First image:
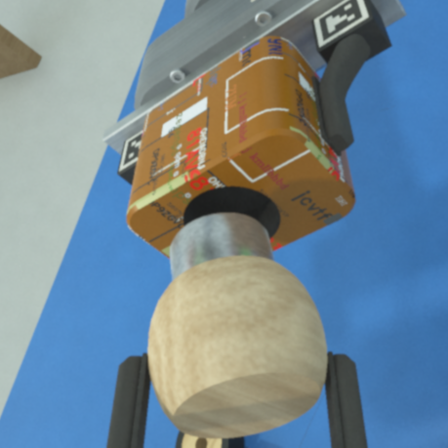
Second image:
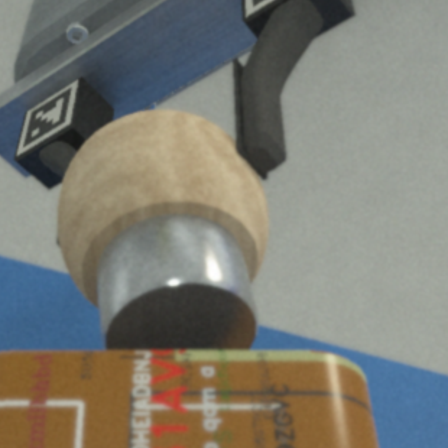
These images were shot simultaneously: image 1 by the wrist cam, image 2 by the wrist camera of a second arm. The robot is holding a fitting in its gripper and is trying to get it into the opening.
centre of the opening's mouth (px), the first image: [231, 220]
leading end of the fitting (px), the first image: [219, 243]
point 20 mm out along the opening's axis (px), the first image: [231, 289]
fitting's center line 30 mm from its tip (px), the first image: [241, 369]
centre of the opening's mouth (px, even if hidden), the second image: [181, 417]
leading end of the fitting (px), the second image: [181, 337]
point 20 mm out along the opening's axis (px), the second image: [179, 297]
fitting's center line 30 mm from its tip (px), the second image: [159, 201]
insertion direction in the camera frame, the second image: [0.00, 0.71, -0.70]
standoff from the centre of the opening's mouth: 0.0100 m
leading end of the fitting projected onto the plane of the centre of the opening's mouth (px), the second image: [182, 401]
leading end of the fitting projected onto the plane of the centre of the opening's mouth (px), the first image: [220, 211]
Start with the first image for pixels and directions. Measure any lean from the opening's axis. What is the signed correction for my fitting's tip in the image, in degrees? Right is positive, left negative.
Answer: 10°
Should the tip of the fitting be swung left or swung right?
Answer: It should be swung right.
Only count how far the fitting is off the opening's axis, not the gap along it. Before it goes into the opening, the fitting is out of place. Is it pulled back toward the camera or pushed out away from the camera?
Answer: Pulled back
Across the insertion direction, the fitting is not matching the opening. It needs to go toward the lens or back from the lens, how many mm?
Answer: Back from the lens, 3.3 mm.
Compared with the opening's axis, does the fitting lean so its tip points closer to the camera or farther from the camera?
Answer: closer
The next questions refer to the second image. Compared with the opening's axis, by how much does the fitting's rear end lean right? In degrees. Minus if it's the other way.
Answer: -6
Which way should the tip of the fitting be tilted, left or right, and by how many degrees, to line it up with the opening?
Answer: Left, 6 degrees
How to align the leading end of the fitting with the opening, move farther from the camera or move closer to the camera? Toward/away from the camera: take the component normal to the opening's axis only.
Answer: farther
